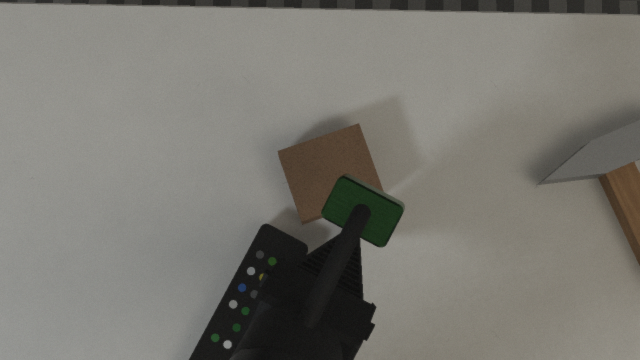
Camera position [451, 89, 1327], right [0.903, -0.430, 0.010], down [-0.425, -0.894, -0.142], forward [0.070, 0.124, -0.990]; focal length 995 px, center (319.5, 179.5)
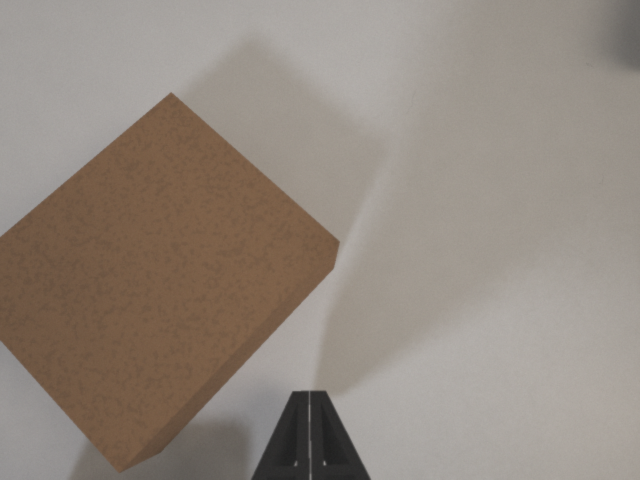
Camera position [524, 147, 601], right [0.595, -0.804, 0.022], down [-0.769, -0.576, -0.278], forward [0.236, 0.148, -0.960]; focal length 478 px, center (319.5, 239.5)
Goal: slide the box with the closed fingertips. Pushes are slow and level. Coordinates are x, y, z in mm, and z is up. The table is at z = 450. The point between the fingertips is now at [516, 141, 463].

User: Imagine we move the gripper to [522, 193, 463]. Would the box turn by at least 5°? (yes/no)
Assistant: no

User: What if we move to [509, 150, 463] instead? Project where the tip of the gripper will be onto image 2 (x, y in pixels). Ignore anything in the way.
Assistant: [266, 416]

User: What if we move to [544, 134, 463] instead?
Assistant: [387, 347]
